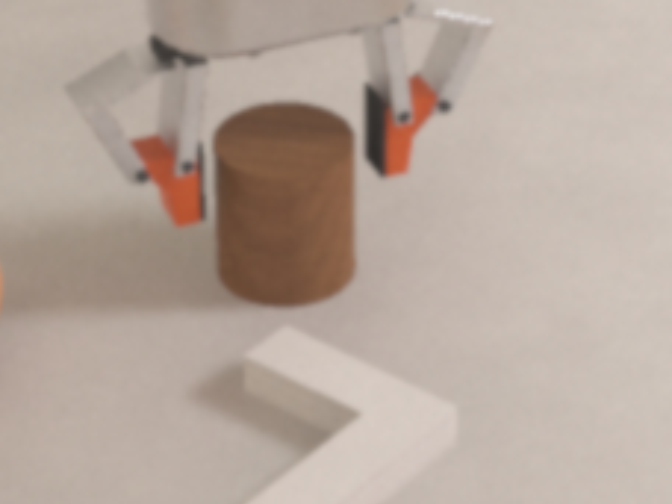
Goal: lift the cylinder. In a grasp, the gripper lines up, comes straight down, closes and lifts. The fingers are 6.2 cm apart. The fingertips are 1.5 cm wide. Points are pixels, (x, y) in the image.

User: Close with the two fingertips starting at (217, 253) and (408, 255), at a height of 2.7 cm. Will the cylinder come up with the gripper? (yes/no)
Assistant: no
